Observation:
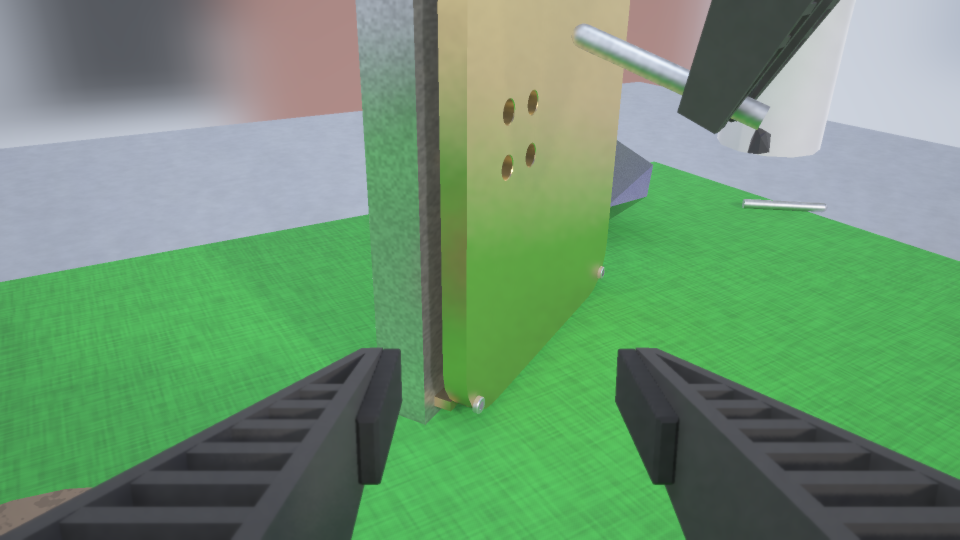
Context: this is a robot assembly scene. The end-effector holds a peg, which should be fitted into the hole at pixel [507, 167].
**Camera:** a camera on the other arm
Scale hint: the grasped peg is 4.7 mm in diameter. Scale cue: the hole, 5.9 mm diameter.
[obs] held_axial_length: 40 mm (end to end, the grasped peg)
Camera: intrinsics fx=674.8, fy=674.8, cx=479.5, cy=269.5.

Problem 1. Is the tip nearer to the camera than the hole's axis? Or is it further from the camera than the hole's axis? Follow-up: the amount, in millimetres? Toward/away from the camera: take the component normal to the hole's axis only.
16.2 mm nearer
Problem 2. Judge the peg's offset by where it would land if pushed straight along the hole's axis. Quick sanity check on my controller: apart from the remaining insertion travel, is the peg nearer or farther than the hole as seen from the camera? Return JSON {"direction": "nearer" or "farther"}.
{"direction": "nearer"}
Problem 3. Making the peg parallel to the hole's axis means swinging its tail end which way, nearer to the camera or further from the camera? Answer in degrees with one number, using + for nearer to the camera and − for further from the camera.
7
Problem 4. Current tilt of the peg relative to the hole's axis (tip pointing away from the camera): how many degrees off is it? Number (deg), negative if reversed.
-7
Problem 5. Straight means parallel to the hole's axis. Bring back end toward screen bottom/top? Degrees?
Toward screen top, 18°
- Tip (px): (573, 31)
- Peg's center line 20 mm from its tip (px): (665, 73)
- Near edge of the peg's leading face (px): (571, 30)
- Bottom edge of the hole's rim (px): (506, 179)
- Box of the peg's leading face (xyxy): [570, 26, 576, 36]
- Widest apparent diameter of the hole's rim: 25 px
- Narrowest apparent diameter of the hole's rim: 10 px
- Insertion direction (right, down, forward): [-0.88, -0.21, 0.43]
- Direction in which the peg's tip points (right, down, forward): [-0.84, -0.48, 0.23]
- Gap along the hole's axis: 18.3 mm
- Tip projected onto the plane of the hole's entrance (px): (491, 26)
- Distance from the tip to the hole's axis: 34.1 mm
